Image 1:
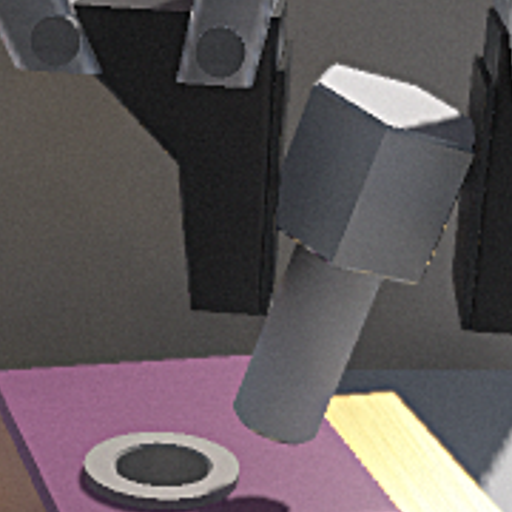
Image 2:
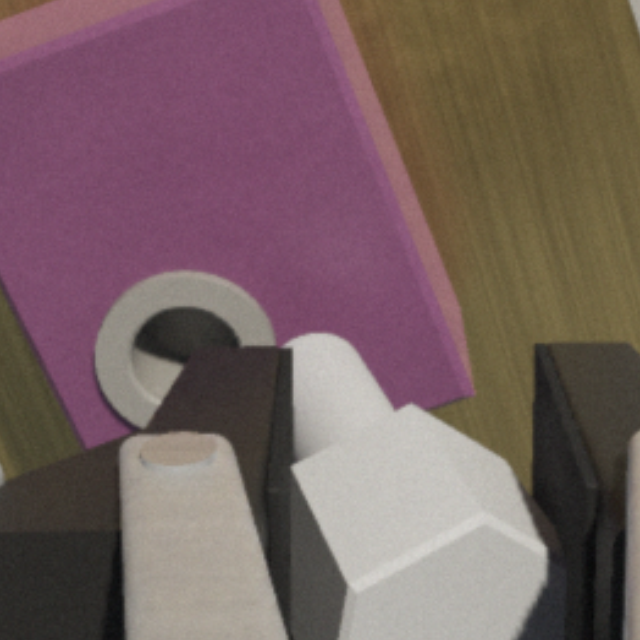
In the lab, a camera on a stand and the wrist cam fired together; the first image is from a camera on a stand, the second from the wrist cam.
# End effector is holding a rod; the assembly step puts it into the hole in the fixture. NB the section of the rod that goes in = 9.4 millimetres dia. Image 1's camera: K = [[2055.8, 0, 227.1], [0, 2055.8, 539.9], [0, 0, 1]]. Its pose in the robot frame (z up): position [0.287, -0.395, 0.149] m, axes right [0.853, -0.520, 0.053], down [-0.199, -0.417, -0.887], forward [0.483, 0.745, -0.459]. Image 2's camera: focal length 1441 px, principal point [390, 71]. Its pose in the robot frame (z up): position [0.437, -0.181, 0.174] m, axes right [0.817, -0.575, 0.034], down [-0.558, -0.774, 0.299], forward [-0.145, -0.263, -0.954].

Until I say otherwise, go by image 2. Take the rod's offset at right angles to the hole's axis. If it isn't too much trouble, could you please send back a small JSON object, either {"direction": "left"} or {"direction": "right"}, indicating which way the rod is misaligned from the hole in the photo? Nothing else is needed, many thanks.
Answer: {"direction": "right"}
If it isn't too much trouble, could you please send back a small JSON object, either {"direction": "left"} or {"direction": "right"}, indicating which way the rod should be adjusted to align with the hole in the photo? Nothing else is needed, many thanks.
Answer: {"direction": "left"}
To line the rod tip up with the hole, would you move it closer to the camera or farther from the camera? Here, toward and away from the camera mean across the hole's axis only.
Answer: farther
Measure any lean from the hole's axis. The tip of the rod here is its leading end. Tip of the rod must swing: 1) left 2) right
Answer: 2
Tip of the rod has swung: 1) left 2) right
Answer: 1
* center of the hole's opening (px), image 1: [162, 464]
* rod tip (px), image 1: [272, 424]
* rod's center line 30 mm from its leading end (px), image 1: [378, 165]
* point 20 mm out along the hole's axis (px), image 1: [169, 286]
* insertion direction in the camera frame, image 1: [-0.05, 0.89, 0.46]
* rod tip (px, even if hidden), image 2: [309, 378]
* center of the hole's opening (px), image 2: [185, 359]
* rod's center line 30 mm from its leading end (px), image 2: [426, 585]
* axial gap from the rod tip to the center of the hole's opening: 5.2 mm
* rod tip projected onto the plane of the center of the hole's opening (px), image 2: [310, 349]
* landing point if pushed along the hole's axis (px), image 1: [269, 469]
